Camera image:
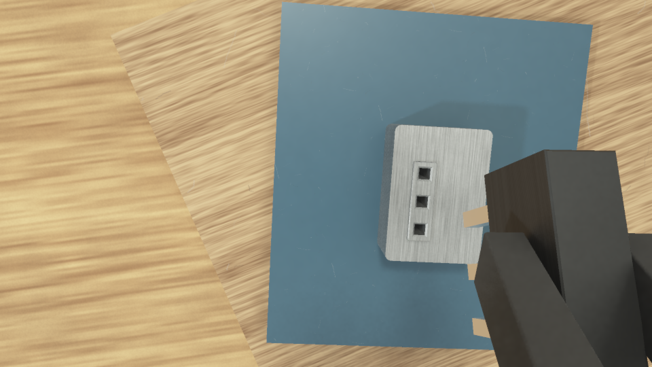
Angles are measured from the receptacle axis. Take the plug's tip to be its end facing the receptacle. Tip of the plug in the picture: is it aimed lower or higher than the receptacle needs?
lower

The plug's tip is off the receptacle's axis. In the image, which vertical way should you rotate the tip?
Up

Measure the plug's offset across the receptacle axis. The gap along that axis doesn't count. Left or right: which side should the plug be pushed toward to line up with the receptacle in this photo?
right

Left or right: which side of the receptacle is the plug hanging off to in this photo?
left

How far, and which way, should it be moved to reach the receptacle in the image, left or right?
11.6 mm right

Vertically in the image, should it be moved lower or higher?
Lower

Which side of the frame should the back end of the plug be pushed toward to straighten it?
Left

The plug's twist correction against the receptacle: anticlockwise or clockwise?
The twist correction is clockwise.
